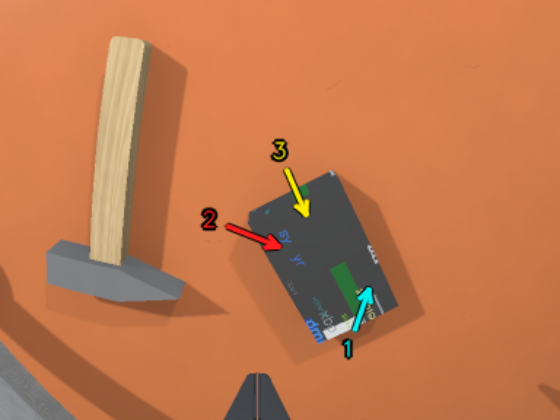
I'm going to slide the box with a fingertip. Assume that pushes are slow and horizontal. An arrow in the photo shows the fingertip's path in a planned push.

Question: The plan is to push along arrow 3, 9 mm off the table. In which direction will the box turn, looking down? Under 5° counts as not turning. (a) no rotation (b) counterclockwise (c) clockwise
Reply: a
